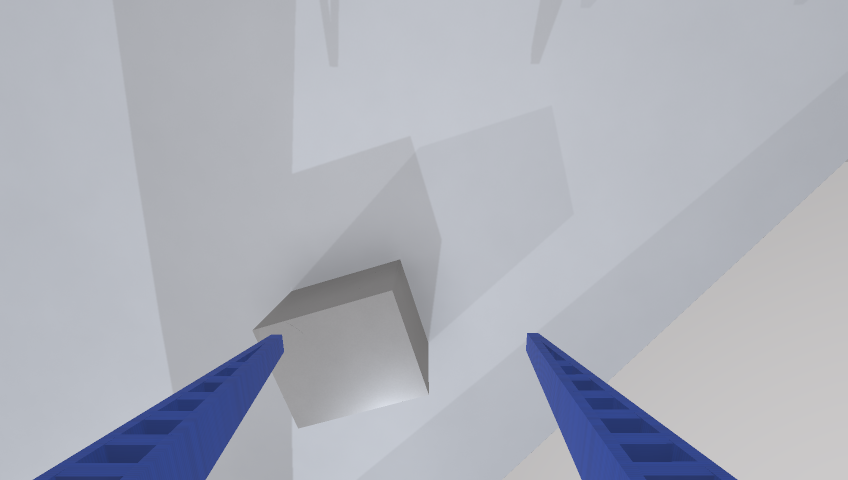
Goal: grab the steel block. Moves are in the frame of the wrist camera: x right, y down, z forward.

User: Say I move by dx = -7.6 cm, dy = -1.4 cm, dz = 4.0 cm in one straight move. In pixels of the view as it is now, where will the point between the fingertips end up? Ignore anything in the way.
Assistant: (266, 293)

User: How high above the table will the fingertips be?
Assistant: 4.5 cm

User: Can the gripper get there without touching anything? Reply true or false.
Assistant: false
